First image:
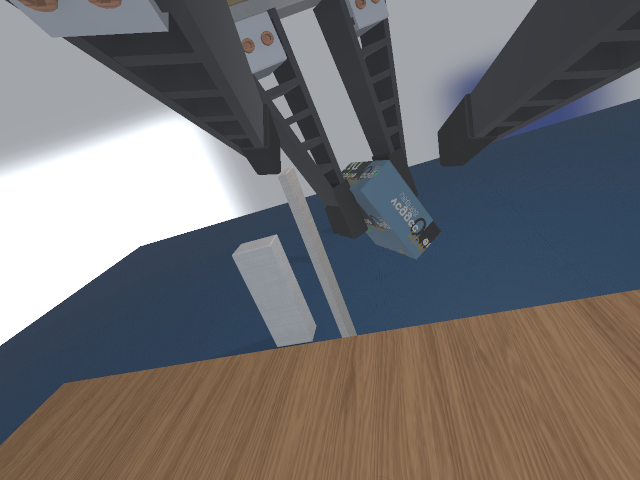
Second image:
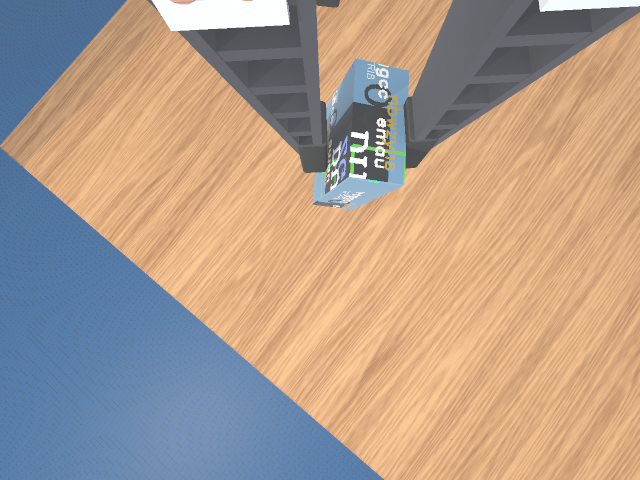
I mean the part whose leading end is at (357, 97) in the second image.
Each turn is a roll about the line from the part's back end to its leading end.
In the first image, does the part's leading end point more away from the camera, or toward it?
Toward

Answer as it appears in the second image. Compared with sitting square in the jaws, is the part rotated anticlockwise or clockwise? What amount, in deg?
Clockwise, 16°
